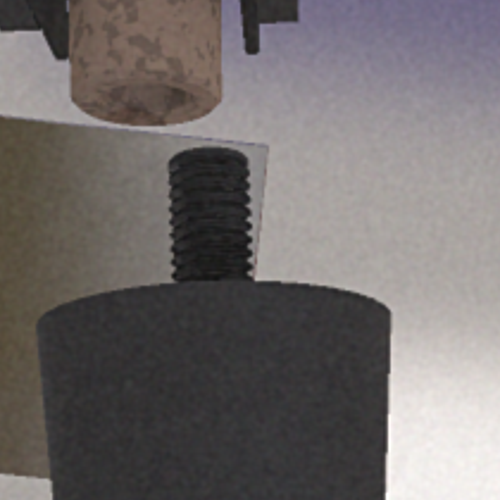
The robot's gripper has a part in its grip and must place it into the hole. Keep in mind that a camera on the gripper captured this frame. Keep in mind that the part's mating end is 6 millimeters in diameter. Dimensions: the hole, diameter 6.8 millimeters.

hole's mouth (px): (146, 103)
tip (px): (208, 160)
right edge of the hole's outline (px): (192, 103)
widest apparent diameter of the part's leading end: 81 px
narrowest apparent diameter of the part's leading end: 28 px
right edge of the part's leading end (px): (249, 159)
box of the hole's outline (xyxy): [100, 86, 192, 118]
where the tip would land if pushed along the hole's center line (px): (207, 80)
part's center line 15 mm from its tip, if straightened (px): (211, 373)
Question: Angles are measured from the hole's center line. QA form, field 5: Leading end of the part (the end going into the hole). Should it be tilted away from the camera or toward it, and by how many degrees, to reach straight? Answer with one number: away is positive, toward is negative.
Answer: -2.5°
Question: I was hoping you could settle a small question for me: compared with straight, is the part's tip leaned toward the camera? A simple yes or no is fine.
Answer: No
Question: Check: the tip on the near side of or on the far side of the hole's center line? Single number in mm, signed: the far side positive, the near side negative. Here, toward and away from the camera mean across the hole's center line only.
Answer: -4.7
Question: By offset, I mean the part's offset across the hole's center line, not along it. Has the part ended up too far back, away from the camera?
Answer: No
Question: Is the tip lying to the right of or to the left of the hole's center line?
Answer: right
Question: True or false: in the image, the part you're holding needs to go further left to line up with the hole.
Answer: True
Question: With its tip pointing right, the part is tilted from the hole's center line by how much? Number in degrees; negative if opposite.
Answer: -1.0
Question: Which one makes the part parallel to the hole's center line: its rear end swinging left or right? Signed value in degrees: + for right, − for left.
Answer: -1.0
